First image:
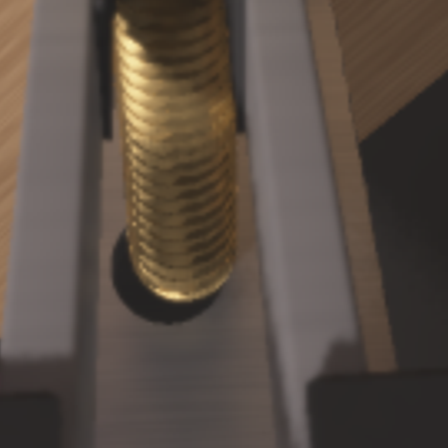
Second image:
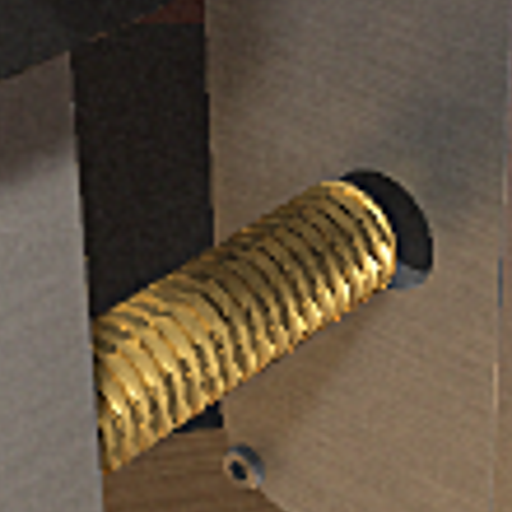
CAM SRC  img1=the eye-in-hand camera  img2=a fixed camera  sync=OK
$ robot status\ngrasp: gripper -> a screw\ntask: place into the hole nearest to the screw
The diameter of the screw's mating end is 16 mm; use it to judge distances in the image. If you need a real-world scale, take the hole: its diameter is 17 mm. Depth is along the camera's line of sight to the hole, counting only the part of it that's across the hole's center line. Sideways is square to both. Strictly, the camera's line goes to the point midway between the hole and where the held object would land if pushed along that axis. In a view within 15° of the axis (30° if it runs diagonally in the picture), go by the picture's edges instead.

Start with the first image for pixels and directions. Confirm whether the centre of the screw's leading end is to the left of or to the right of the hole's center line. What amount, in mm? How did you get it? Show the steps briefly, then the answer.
Leading end at (184, 247), hole at (169, 262)
Gap along the axis ≈ 3.2 mm
Pushed straight in, it lands at (184, 261)
Its miss has a component of 15.7 px to the right
Scale that way ≈ 6.91 px/mm
Offset = 15.7 / 6.91 = 2.3 mm
Answer: 2.3 mm right
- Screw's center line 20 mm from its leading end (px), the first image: (179, 150)
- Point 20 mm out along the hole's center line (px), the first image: (165, 166)
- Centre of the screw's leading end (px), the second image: (352, 234)
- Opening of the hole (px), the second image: (382, 230)
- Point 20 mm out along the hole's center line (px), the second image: (273, 299)
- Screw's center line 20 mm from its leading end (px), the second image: (242, 305)
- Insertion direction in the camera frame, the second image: [0.58, -0.39, 0.72]
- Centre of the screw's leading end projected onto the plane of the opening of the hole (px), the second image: (368, 224)
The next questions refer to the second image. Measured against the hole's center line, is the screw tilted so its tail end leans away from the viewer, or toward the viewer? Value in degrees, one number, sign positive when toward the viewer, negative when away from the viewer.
1
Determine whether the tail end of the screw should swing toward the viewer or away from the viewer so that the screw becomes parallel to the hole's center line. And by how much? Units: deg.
1° away
